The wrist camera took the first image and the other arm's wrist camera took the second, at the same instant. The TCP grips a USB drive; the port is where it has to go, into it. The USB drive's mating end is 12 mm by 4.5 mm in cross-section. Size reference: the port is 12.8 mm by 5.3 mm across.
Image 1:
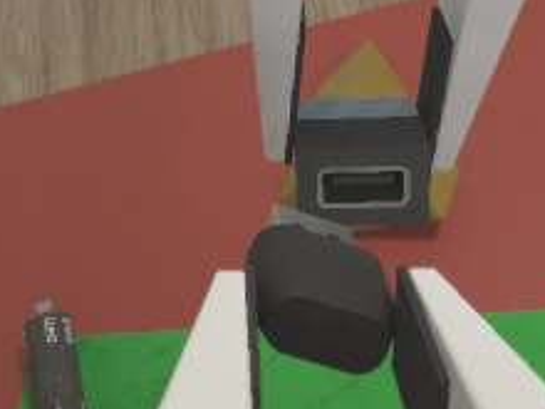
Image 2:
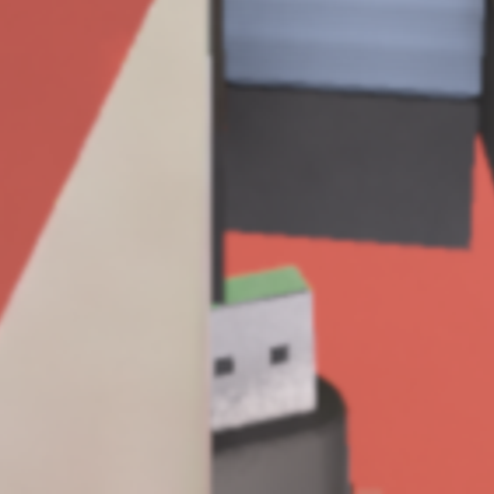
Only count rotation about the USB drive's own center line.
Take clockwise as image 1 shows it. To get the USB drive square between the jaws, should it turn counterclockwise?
Yes

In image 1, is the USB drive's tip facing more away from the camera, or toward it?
Away

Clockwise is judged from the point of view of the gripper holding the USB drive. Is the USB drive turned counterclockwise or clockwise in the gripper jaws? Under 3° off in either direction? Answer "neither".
Clockwise
